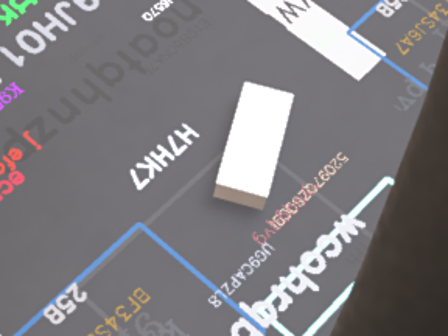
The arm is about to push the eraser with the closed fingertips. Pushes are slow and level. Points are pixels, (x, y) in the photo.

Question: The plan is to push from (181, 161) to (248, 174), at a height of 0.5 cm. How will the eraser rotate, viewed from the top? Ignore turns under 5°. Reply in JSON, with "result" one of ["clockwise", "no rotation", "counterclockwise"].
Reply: {"result": "counterclockwise"}
